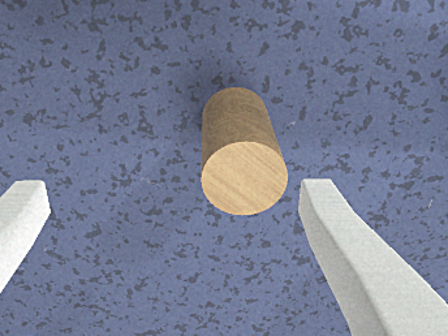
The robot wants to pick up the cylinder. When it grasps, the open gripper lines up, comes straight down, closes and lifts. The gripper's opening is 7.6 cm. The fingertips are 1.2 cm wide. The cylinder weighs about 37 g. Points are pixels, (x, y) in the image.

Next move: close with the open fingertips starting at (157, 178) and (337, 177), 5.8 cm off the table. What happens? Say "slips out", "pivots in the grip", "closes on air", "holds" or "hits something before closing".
holds
